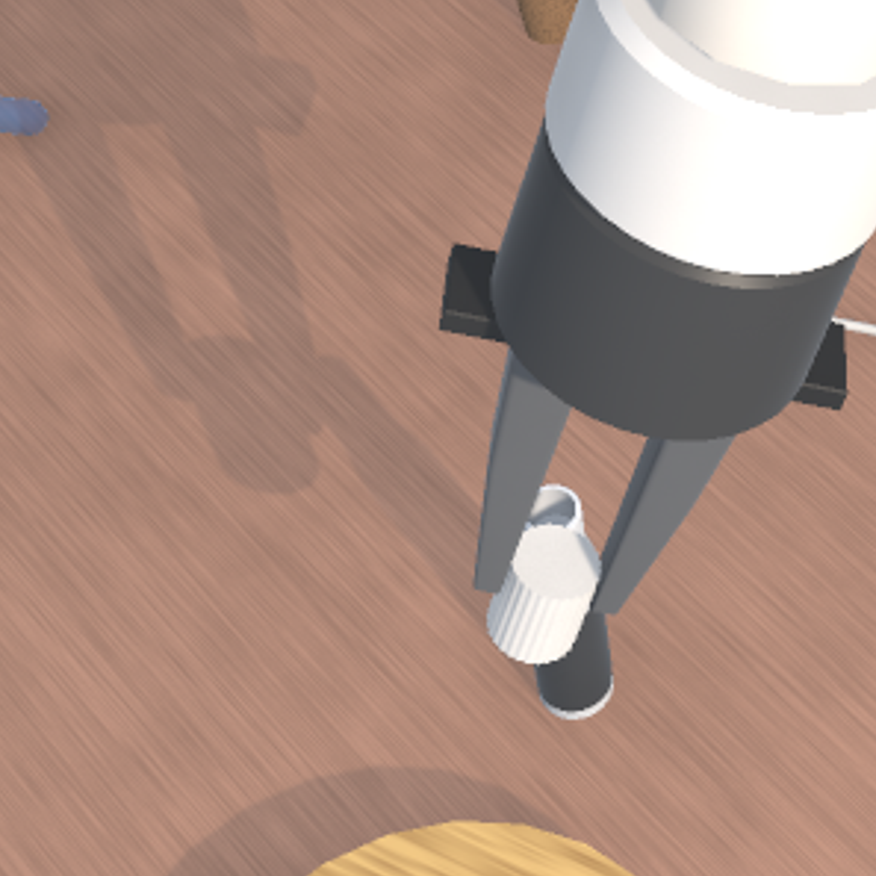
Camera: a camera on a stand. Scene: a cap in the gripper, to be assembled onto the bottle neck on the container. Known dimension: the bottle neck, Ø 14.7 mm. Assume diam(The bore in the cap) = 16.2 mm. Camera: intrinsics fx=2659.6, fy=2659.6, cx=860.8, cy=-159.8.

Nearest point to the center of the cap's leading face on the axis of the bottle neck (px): (547,487)
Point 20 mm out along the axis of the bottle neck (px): (543,462)
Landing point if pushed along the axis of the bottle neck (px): (534,647)
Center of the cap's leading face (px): (531,625)
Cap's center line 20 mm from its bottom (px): (553,569)
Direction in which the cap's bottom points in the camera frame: [-0.31, 0.78, 0.54]

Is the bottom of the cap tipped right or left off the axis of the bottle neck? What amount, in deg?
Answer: Left, 20°

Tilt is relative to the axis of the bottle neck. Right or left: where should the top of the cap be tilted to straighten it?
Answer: left
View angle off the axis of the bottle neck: 34°
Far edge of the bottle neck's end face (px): (546,484)
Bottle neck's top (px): (550,510)

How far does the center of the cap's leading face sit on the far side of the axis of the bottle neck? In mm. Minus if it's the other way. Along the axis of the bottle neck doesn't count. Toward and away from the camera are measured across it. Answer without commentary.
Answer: -35.5
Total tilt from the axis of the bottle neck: 20°
